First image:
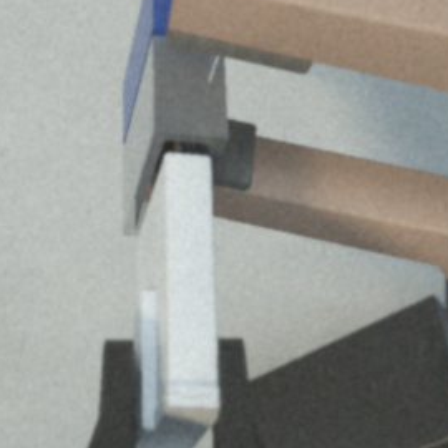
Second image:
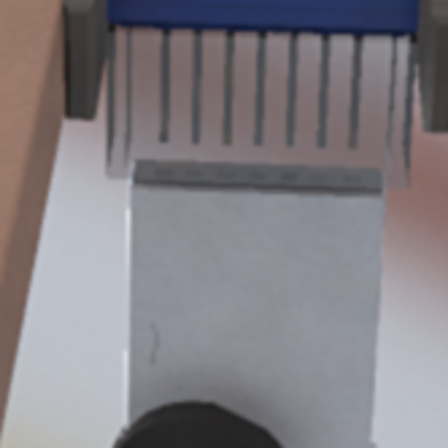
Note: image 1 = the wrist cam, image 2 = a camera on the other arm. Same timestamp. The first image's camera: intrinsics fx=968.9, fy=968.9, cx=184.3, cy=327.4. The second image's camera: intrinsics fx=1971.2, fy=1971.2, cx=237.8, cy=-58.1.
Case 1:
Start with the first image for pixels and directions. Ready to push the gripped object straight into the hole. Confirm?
Yes. It's lined up and straight, so guide it straight in.
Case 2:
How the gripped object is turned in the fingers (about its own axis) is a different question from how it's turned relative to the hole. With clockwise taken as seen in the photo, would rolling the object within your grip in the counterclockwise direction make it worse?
No
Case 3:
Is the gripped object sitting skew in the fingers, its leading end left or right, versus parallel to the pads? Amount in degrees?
0.0 degrees
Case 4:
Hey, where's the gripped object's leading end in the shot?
(171, 200)
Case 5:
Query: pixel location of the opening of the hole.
(170, 191)
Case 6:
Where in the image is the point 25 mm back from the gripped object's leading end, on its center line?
(174, 406)
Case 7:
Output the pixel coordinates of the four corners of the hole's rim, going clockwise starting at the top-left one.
(164, 139), (213, 144), (176, 234), (134, 230)
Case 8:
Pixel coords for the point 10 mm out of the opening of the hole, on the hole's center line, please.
(172, 268)
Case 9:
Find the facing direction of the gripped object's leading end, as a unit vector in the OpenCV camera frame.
[-0.02, -0.93, 0.38]
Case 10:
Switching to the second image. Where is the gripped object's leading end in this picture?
(257, 175)
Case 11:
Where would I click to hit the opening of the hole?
(257, 161)
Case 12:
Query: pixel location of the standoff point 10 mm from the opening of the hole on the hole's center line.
(254, 271)
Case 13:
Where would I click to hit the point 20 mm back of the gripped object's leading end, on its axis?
(249, 390)
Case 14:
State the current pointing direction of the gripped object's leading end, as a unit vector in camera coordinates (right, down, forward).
[0.03, -0.94, -0.34]
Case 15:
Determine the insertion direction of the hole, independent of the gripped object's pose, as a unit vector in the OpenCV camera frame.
[0.03, -0.94, -0.34]
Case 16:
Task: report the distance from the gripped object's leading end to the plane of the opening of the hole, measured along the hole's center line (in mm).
1 mm
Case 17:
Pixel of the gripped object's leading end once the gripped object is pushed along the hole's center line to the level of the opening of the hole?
(257, 161)
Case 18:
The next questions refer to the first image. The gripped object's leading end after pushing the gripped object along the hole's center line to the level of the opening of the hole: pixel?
(170, 191)
